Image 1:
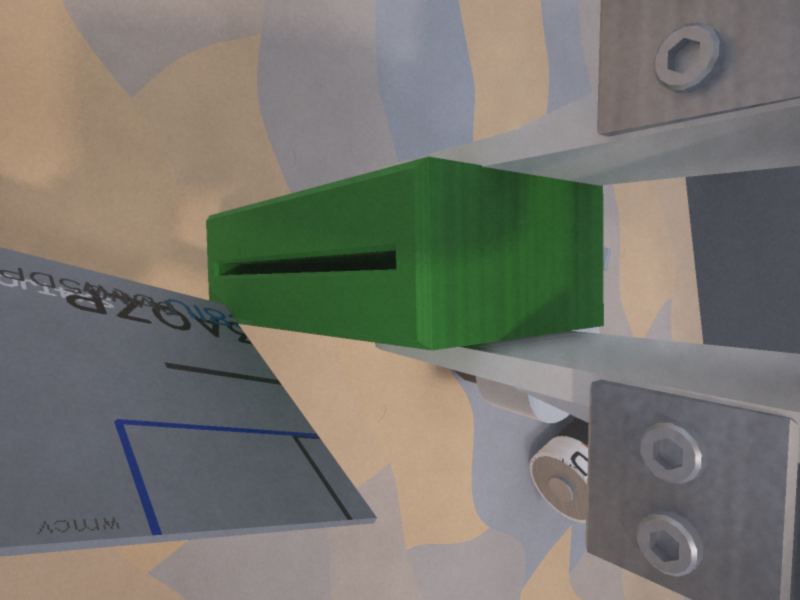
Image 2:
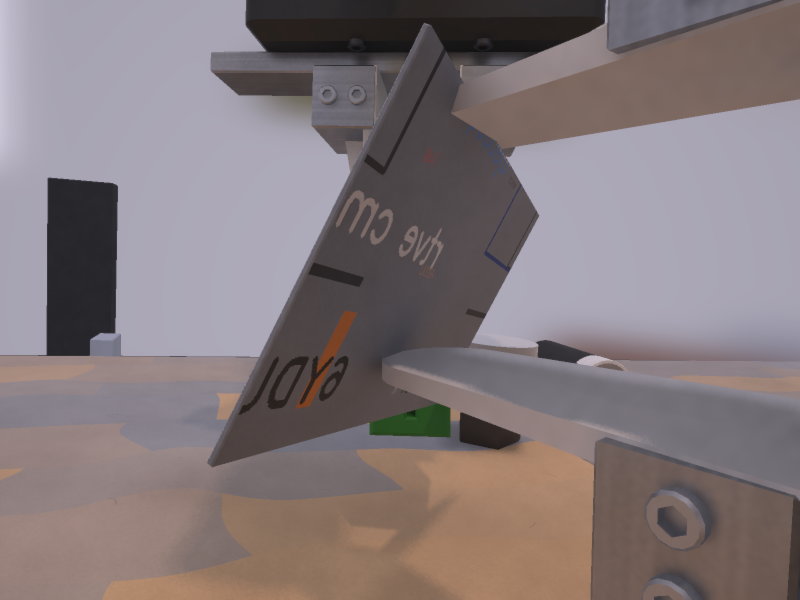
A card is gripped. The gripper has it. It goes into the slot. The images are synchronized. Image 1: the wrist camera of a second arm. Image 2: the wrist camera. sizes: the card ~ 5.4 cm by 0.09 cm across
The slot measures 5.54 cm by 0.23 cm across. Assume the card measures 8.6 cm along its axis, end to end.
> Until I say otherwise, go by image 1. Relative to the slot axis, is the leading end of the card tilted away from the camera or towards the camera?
Away
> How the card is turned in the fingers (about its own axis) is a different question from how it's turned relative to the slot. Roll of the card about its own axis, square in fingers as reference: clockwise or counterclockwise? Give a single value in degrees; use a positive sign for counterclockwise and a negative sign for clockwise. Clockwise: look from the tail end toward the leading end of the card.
-26
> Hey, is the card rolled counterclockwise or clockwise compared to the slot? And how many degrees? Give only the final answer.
Clockwise, 28°
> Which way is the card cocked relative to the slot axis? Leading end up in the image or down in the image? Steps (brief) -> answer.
Leading end at [284, 390]
30 mm back along its center line: [76, 361]
If it were straight, that would be at [59, 428]
The difference has a component of 66.8 px up in the image
At about 8.43 px/mm, that's 66.8 / 8.43 = 7.9 mm
Its tail end leans asin(7.9 / 30) = 15° that way, so its leading end points down in the image
=> Down
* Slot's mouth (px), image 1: [281, 266]
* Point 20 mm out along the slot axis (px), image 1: [144, 267]
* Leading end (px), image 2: [486, 310]
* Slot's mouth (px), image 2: [411, 311]
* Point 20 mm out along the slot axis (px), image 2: [404, 317]
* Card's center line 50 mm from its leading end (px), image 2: [422, 289]
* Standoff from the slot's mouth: 0.6 mm
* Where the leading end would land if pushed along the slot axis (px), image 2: [486, 310]
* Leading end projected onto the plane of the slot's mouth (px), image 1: [287, 390]
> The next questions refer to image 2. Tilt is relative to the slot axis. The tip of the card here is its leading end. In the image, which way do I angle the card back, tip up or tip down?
Tip up
